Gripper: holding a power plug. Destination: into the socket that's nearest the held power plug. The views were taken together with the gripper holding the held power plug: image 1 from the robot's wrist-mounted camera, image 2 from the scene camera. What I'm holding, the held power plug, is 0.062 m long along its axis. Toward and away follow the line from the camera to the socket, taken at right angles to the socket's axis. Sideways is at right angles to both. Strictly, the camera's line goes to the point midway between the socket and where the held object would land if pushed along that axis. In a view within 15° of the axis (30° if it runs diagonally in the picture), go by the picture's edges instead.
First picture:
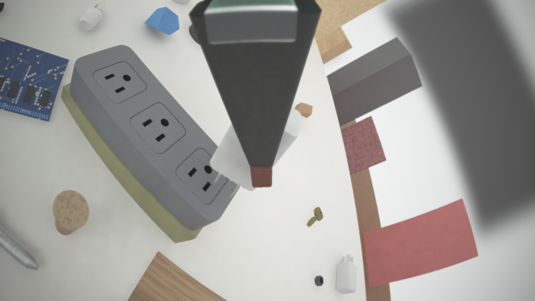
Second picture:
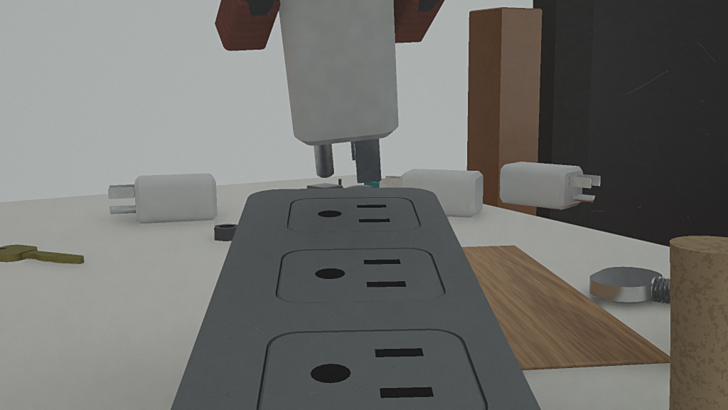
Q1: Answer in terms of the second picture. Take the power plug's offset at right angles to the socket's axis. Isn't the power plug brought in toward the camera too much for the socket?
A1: No
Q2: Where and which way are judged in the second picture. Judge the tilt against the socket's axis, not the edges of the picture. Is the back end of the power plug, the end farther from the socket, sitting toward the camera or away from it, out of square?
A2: Toward the camera
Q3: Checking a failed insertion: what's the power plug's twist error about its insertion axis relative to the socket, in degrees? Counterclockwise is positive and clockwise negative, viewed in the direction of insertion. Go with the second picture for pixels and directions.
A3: 4°
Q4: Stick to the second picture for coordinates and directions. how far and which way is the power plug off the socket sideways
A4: 1.4 mm left
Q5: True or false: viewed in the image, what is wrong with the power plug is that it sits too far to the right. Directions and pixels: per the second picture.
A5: False
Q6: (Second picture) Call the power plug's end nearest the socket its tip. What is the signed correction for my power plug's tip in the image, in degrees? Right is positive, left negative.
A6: -4°
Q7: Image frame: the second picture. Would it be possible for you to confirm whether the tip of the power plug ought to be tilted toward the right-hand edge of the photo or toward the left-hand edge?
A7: It ought to be tilted toward the left-hand edge.
